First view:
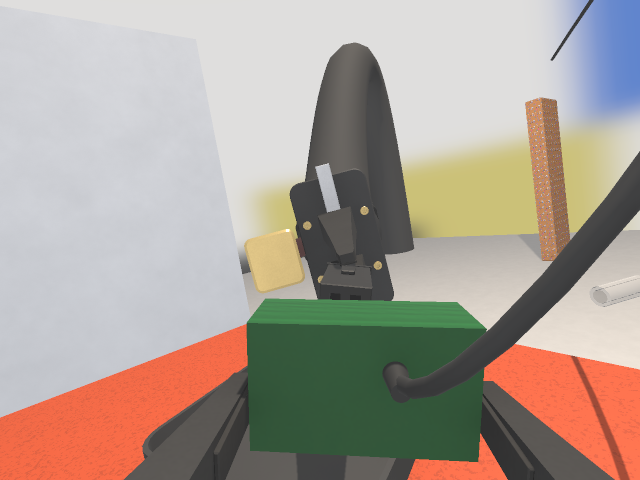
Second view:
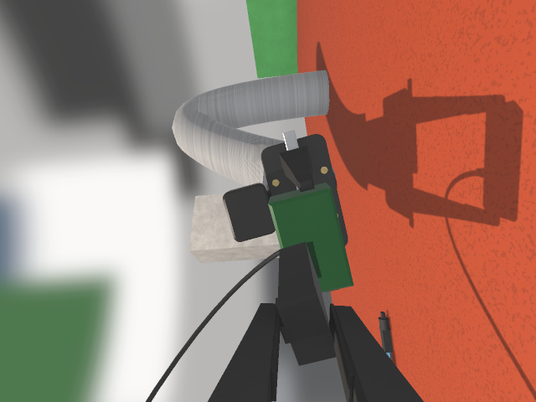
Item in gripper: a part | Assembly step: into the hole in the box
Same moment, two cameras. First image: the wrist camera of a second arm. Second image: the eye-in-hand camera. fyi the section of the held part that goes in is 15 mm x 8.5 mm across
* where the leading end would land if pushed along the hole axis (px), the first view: (345, 328)
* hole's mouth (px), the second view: (306, 261)
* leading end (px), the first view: (345, 299)
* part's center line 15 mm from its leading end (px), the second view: (302, 292)
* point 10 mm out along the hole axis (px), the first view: (379, 320)
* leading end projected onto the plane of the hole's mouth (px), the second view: (296, 242)
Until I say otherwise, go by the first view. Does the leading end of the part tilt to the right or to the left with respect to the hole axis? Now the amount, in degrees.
left, 3°
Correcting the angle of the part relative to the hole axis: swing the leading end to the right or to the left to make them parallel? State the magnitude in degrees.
right, 3°
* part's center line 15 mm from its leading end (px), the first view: (347, 286)
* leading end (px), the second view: (299, 266)
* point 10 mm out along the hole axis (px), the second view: (308, 273)
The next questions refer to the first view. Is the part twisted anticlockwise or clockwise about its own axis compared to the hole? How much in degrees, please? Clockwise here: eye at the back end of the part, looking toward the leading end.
anticlockwise, 4°
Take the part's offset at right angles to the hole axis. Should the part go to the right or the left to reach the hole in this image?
The right
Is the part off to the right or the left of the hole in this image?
The left
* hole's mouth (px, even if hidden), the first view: (384, 336)
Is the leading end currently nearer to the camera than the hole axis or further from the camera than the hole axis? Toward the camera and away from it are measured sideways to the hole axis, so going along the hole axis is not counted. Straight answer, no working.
nearer
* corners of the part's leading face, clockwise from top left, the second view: (279, 249), (305, 241), (319, 282), (294, 289)
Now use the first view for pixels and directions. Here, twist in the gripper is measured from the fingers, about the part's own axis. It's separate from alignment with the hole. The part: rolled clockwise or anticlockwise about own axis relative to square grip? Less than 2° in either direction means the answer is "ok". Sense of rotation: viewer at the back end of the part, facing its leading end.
anticlockwise
